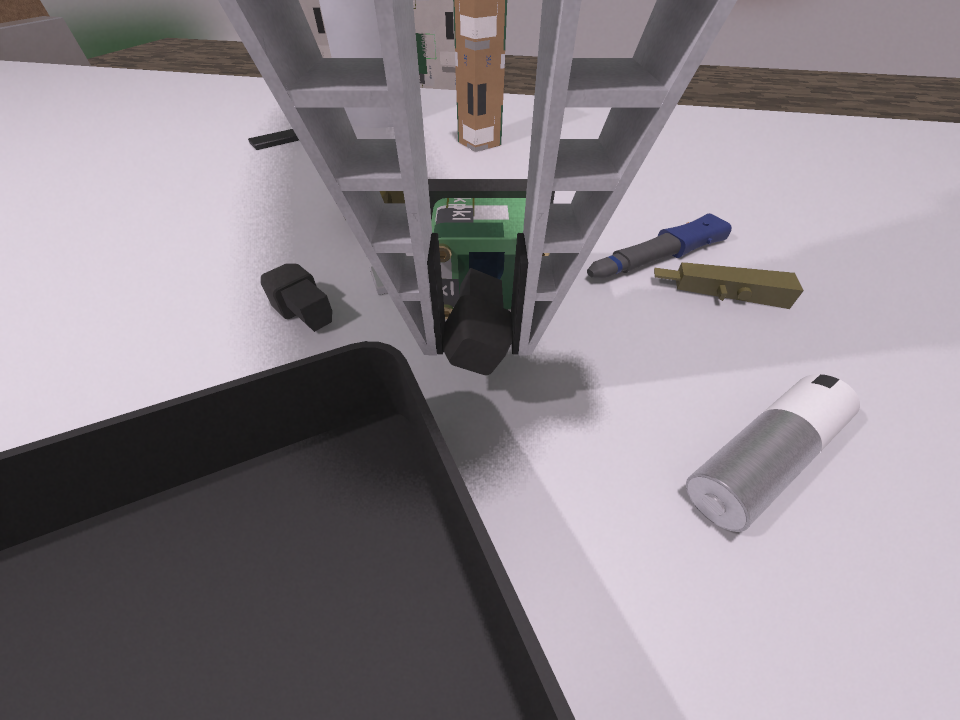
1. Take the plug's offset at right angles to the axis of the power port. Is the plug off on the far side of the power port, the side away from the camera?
Yes
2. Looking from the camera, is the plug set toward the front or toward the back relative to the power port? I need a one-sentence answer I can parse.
It is set toward the back.
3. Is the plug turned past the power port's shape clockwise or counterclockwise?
clockwise
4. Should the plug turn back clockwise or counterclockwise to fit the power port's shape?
counterclockwise
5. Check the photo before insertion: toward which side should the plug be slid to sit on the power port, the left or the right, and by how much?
The right, 3.4 mm
